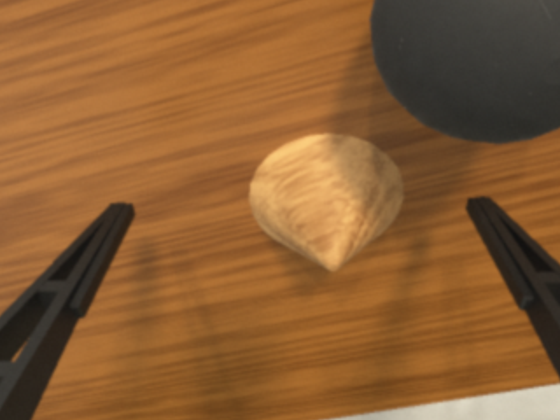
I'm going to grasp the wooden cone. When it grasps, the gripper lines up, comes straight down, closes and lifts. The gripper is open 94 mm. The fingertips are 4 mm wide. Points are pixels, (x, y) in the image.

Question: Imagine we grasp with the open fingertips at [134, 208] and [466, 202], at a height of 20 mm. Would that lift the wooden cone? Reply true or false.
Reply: false
